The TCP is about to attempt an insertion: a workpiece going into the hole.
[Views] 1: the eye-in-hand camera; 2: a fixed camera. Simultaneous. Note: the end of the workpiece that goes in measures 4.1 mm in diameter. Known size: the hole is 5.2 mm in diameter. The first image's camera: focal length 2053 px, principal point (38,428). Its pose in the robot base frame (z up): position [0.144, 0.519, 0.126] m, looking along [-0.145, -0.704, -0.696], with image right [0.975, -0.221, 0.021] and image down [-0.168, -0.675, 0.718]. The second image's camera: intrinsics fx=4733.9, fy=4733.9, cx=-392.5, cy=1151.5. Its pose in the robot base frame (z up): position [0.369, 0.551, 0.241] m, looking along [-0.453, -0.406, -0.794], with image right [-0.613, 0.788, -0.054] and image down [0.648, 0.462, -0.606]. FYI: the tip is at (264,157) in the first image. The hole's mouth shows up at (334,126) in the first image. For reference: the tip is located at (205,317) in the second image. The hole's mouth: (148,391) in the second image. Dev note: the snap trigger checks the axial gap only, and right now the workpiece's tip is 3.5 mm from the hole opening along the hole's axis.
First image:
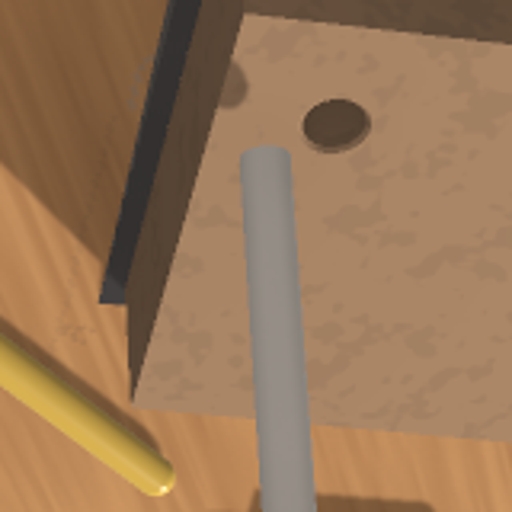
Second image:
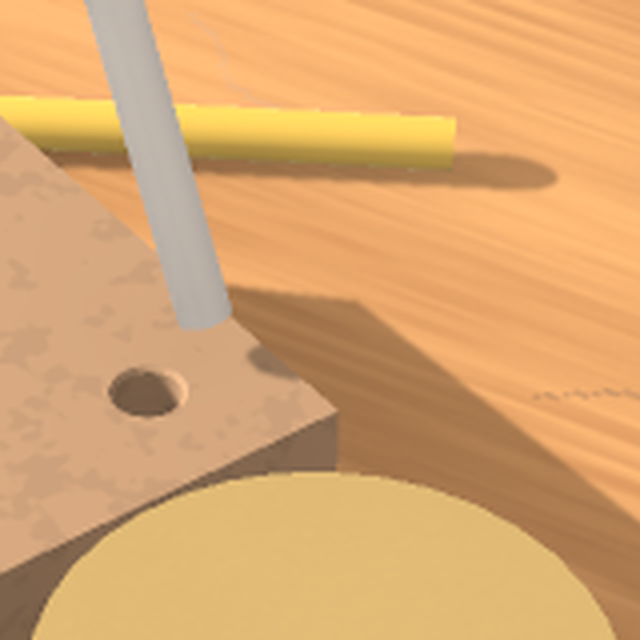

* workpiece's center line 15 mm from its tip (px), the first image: (276,331)
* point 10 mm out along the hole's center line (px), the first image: (347,213)
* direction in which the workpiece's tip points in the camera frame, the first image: [-0.03, -0.94, 0.33]
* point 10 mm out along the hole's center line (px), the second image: (147,285)
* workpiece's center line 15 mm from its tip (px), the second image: (152,135)
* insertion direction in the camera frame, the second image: [0.09, 0.66, 0.75]
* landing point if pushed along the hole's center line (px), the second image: (205,353)
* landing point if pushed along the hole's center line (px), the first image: (261,128)
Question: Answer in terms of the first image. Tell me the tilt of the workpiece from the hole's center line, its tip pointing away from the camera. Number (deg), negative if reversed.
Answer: -20
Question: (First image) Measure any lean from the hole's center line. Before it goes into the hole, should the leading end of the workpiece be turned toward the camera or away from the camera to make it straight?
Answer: away
